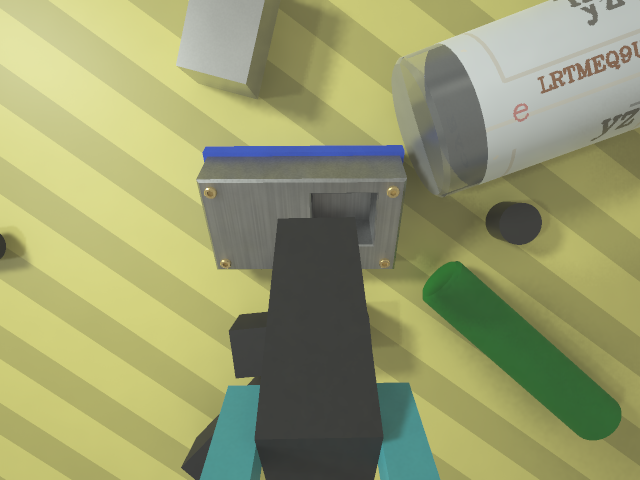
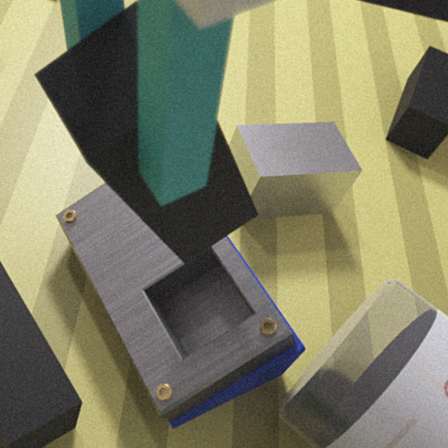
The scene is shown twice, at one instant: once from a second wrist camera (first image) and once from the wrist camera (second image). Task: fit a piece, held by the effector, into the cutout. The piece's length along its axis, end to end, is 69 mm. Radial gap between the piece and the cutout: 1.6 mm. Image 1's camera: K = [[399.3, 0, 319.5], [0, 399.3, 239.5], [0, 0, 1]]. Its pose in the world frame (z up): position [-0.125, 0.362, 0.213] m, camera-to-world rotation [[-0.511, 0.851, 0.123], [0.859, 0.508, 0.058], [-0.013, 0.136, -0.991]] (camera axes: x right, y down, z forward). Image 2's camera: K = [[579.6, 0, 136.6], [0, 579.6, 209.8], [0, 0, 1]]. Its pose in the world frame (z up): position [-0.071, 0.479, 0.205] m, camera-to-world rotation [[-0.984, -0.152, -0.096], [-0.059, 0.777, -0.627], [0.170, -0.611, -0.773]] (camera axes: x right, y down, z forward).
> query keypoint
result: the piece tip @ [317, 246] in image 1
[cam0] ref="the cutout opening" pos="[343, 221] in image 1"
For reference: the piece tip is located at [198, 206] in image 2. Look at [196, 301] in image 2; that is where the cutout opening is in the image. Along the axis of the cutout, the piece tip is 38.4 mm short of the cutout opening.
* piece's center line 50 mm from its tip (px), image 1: [318, 380]
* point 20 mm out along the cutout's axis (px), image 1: [345, 249]
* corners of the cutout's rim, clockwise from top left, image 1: [310, 194], [377, 193], [372, 245], [312, 245]
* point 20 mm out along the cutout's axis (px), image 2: [182, 285]
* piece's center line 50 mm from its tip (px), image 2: [145, 126]
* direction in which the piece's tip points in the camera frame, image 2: [0.33, 0.34, 0.88]
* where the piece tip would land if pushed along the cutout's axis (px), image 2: [221, 249]
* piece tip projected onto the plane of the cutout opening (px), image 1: [318, 188]
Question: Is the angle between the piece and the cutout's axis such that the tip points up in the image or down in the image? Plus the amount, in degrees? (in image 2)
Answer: up, 2°
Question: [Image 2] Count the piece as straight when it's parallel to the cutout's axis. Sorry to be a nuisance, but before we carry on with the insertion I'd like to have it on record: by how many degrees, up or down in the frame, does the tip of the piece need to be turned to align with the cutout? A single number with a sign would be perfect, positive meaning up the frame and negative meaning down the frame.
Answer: -2°
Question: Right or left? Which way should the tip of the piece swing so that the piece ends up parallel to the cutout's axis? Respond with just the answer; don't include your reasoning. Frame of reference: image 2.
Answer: left
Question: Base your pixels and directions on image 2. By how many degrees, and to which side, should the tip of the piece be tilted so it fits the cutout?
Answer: 2° to the left
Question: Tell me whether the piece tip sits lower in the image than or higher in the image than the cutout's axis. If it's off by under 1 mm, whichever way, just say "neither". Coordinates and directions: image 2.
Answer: higher
